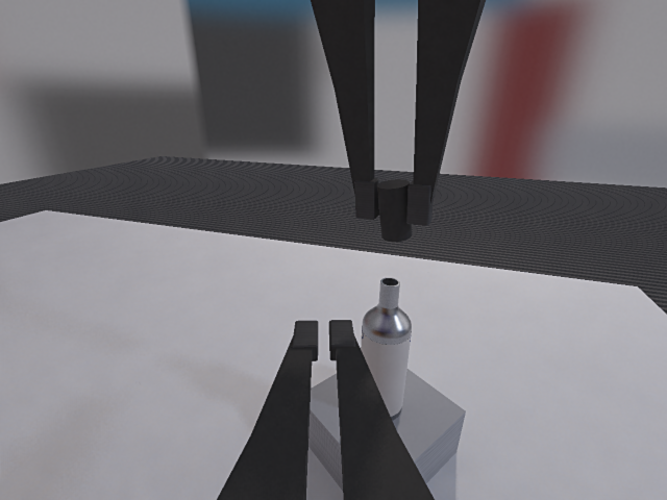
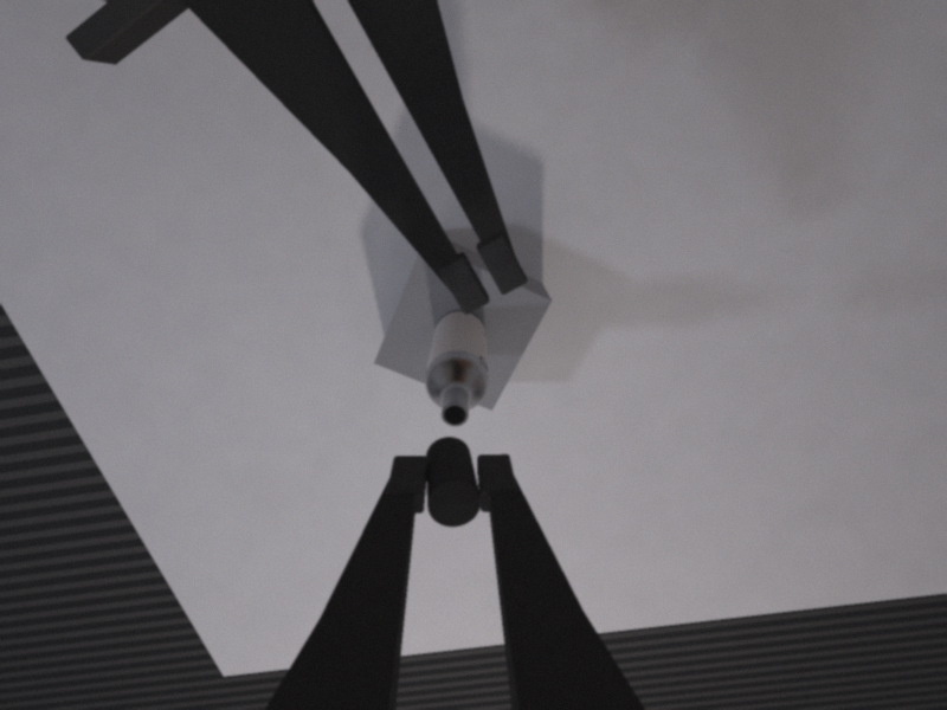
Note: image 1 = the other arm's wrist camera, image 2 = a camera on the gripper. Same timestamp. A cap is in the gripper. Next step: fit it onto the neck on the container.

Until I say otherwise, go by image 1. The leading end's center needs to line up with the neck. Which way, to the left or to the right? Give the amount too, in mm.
Left, 1.2 mm
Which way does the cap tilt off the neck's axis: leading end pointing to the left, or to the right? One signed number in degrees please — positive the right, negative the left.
8
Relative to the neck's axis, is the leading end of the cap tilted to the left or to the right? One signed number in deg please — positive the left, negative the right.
-8
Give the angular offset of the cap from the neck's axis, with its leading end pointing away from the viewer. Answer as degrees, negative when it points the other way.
4
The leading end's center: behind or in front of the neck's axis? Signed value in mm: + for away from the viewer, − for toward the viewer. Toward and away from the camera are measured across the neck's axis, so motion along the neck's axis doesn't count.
-0.3
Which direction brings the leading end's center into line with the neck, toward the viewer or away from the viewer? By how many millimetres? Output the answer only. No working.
Away, 0.3 mm
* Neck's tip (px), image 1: (390, 281)
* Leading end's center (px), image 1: (396, 235)
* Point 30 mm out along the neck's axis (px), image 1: (394, 225)
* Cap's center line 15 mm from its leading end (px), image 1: (394, 205)
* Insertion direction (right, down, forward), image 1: [-0.01, 0.92, 0.40]
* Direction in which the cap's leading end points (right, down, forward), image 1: [0.14, 0.89, 0.43]
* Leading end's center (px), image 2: (448, 456)
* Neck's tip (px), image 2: (454, 415)
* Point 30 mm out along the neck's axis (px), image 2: (451, 465)
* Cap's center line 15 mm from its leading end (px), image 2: (451, 482)
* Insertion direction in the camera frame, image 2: [0.00, -0.40, 0.92]
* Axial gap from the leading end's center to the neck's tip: 25.2 mm
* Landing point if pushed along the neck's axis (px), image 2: (451, 415)
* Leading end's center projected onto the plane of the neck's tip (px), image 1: (392, 282)
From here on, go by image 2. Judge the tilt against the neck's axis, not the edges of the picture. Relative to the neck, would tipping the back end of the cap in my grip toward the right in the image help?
No
